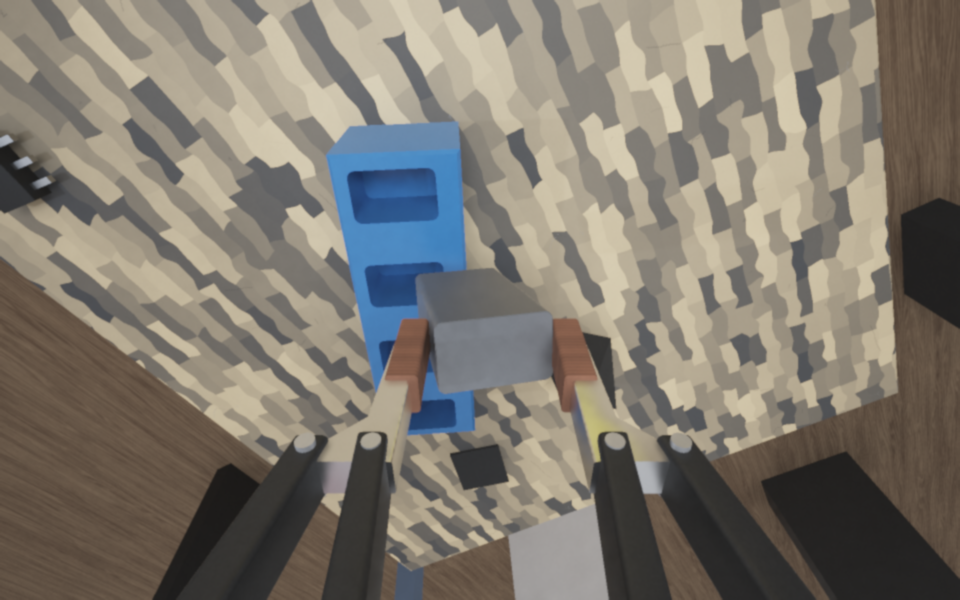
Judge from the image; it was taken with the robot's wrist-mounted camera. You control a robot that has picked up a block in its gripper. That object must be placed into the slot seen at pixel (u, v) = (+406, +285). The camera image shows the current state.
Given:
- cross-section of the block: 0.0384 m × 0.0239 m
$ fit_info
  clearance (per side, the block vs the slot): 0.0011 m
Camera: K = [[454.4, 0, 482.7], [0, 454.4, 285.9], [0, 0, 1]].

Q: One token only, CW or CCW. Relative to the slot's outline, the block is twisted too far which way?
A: CW
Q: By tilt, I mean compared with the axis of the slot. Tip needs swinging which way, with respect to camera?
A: Toward the camera.
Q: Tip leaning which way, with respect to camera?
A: Away from the camera.
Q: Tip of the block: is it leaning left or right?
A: Left.
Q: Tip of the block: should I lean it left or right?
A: Right.
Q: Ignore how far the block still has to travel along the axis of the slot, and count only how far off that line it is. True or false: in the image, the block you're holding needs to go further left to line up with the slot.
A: True
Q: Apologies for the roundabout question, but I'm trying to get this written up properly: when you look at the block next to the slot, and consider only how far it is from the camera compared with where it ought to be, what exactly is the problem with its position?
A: It's too close to the camera
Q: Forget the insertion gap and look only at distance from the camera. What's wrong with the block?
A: Too close to the camera.
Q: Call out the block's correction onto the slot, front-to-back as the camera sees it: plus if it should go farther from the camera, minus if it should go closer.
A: +13.2 mm
